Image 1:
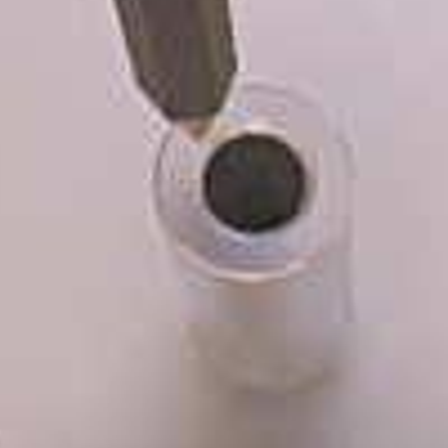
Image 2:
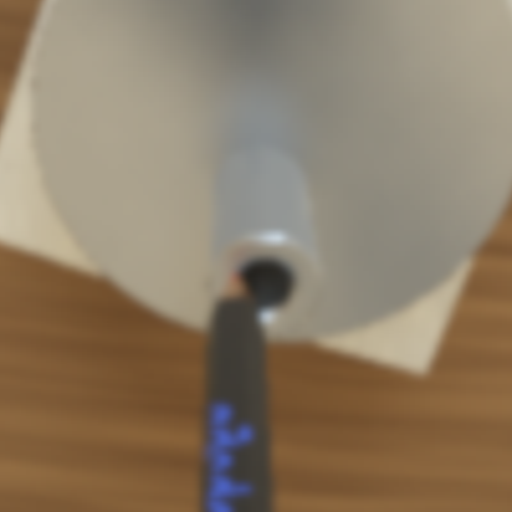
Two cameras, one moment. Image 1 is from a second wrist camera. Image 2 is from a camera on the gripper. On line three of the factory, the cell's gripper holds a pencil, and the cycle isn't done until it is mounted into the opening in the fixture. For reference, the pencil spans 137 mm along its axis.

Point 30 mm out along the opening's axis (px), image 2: (269, 376)
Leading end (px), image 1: (199, 137)
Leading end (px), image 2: (235, 276)
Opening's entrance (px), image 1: (253, 180)
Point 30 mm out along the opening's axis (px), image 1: (237, 60)
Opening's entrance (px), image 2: (264, 287)
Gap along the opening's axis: 2.7 mm
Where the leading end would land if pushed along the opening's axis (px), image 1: (201, 146)
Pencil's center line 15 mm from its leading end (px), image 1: (187, 78)
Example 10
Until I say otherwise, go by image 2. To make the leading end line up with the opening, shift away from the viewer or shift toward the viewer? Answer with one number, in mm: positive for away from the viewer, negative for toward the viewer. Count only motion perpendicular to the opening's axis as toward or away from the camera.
2.8
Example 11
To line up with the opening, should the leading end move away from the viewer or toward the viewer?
Away
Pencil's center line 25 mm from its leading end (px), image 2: (235, 349)
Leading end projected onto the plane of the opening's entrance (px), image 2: (235, 269)
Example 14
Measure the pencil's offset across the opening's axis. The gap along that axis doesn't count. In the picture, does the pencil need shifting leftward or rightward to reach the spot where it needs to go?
It needs shifting rightward.
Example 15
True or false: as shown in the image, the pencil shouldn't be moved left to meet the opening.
True
